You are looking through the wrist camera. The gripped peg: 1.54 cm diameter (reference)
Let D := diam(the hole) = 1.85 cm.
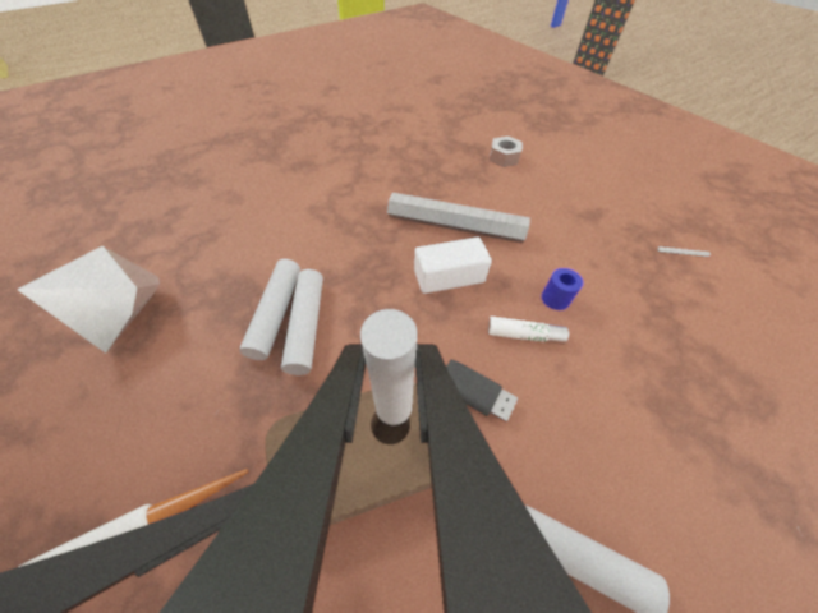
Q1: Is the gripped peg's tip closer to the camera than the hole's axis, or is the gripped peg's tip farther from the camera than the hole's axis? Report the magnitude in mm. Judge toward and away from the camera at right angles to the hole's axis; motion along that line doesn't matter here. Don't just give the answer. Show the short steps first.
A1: Tip at (393, 406), hole at (390, 423)
Gap along the axis ≈ 15.4 mm
Pushed straight in, it lands at (394, 417)
Its miss has a component of 6.1 px farther from the camera
Scale that way ≈ 2.18 px/mm
Offset = 6.1 / 2.18 = 2.8 mm
So: farther, 2.8 mm
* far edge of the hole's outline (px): (389, 404)
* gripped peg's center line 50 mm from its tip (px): (390, 356)
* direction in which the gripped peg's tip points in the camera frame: [0.00, 0.57, 0.82]
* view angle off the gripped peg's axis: 17°
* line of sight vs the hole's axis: 16°
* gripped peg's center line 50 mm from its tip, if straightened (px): (390, 352)
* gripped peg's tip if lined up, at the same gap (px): (389, 413)
